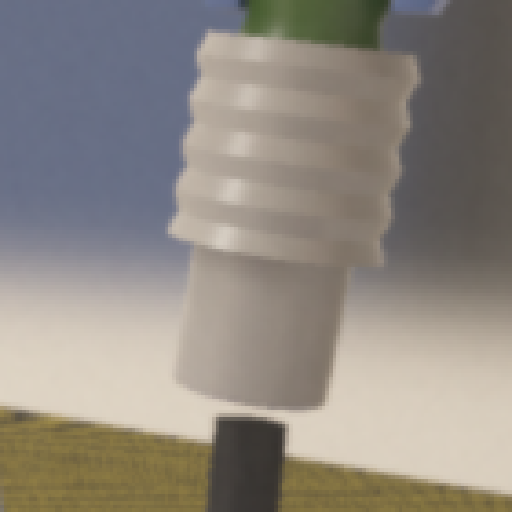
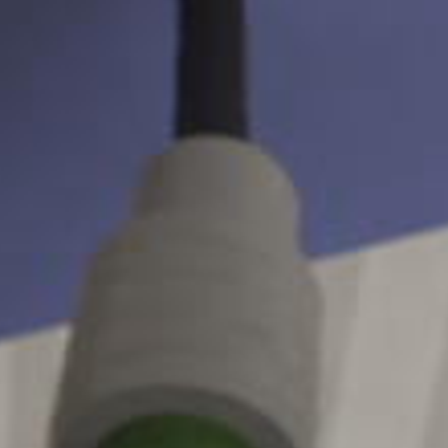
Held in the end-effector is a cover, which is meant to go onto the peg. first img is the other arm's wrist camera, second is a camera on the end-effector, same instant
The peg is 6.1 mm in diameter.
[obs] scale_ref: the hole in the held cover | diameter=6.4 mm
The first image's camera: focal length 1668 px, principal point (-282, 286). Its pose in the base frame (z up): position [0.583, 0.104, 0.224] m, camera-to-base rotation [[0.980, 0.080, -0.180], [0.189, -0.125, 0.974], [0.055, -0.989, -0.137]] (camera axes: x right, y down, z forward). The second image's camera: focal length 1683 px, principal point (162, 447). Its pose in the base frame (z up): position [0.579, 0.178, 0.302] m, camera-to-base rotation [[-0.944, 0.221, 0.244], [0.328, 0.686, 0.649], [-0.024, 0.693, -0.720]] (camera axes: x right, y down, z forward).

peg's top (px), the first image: (251, 422)
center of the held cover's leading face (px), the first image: (247, 391)
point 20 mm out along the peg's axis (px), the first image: (274, 191)
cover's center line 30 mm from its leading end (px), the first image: (310, 38)
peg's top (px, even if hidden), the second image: (210, 201)
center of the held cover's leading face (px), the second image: (212, 205)
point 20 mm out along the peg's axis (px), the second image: (209, 370)
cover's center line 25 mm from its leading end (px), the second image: (184, 429)
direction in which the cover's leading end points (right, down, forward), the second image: [0.10, -0.69, 0.72]
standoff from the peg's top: 2.9 mm
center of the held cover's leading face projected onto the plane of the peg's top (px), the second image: (213, 183)
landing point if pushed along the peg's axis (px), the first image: (244, 425)

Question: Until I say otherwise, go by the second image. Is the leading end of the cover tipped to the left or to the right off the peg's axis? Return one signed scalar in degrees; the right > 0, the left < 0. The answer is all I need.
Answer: +4

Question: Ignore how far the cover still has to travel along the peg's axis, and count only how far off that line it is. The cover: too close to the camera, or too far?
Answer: Too close

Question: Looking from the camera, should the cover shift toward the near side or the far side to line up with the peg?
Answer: Far side

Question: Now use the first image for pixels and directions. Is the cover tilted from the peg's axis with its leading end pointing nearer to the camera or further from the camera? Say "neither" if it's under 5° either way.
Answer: neither
